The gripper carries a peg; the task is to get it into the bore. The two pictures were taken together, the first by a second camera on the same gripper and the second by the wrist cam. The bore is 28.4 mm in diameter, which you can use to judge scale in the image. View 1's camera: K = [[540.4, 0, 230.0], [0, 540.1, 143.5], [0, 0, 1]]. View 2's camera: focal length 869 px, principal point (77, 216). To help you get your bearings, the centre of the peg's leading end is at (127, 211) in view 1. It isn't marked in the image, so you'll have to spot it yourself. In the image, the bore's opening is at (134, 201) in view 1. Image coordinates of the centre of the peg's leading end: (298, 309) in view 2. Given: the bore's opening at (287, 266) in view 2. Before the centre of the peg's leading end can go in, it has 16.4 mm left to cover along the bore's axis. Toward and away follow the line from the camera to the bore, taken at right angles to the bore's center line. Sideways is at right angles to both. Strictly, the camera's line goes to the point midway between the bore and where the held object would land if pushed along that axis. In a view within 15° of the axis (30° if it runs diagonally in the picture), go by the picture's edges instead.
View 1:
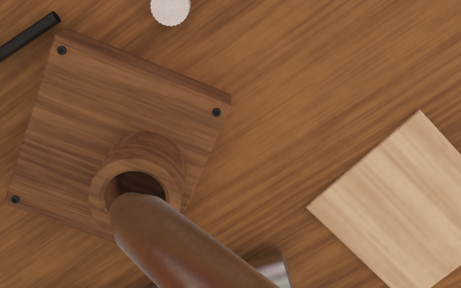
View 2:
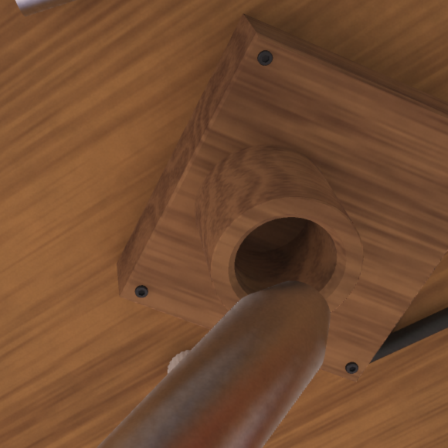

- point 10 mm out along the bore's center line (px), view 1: (130, 211)
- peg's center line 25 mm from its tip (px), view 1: (154, 235)
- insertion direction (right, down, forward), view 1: [0.00, -0.35, 0.94]
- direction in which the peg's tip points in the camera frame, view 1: [-0.57, -0.27, 0.77]
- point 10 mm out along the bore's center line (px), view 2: (295, 285)
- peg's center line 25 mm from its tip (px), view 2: (258, 357)
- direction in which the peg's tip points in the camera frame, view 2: [0.57, -0.38, 0.73]
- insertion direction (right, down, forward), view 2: [0.00, -0.45, 0.89]
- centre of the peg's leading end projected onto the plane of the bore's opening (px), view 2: (285, 277)
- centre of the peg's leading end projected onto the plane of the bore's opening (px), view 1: (133, 194)
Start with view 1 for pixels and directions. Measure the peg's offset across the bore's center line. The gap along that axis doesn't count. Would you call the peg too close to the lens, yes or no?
Yes
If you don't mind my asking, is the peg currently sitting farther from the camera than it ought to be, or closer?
closer
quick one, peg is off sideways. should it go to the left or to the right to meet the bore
to the right
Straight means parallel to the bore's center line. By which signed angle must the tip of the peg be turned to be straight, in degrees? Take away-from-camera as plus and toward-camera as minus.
-15°
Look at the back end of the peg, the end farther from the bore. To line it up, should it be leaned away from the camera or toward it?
Away
